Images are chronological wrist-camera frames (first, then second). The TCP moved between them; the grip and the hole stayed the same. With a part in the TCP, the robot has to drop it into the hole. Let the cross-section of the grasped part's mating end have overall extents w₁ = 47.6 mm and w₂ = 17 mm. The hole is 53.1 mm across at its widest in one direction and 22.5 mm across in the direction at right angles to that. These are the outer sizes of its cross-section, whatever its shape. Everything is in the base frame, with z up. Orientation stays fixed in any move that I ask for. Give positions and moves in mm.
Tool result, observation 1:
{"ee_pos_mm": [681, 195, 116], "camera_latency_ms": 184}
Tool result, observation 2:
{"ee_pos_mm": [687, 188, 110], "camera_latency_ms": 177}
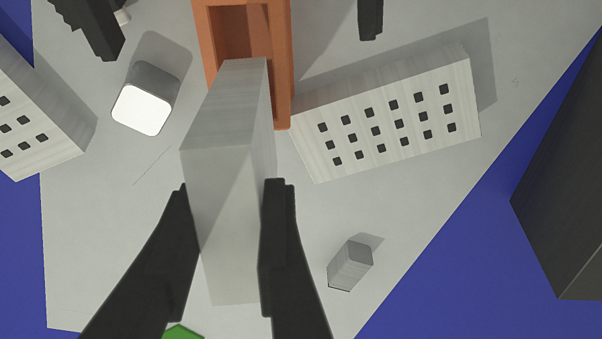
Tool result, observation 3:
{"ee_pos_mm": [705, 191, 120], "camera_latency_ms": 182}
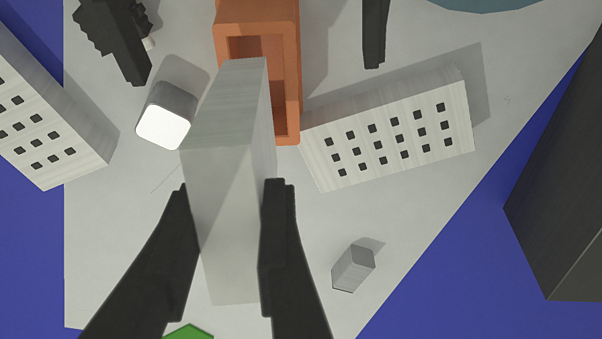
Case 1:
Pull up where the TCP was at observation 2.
[687, 188, 110]

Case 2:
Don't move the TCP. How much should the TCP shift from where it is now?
[0, 0, 0]
